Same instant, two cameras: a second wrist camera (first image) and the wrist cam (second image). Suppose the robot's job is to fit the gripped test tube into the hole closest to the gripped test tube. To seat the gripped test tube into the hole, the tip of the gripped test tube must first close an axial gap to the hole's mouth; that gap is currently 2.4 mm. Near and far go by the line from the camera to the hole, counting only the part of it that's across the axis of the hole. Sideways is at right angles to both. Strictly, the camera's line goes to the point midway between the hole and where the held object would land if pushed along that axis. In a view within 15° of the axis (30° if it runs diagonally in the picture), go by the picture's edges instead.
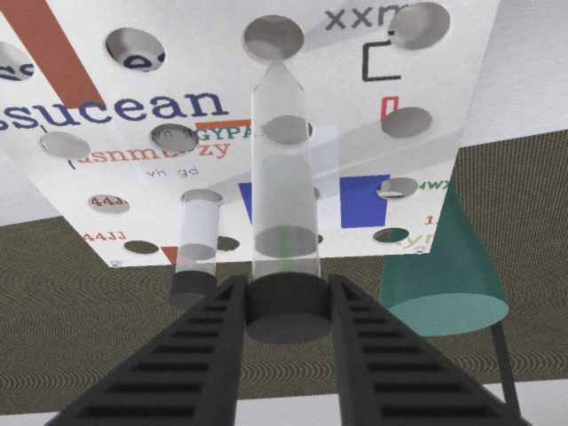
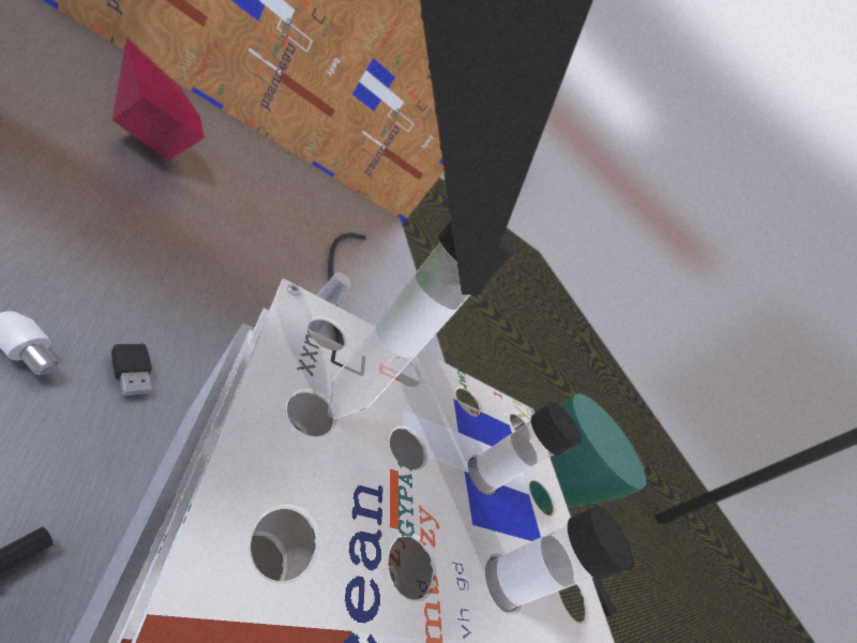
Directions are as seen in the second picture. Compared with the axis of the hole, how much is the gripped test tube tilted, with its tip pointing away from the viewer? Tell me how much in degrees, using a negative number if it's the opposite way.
-1
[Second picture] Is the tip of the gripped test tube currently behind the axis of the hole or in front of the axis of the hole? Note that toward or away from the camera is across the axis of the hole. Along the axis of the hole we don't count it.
Behind
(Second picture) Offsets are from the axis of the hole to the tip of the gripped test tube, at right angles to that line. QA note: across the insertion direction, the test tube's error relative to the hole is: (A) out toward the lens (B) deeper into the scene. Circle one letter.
B
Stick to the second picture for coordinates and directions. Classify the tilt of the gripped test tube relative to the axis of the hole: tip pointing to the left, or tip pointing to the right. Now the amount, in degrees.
3° right
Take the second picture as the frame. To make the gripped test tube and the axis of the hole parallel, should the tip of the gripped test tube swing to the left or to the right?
Left
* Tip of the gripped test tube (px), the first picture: (277, 64)
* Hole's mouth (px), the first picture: (274, 41)
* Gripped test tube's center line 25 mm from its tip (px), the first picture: (280, 129)
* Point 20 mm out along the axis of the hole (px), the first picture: (273, 94)
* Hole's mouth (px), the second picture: (312, 411)
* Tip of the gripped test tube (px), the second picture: (333, 414)
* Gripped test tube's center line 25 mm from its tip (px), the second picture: (371, 369)
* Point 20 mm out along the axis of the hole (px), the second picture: (343, 378)
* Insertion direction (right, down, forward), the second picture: [-0.63, 0.62, 0.46]
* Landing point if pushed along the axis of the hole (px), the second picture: (329, 417)
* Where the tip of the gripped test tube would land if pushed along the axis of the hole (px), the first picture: (277, 58)
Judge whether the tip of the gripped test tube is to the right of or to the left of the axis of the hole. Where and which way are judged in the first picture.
Right
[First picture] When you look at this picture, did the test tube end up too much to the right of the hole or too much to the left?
right
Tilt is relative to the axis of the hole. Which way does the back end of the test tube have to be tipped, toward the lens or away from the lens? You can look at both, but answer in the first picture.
Away from the lens
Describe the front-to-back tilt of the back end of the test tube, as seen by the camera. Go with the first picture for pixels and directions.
Leaning toward the camera
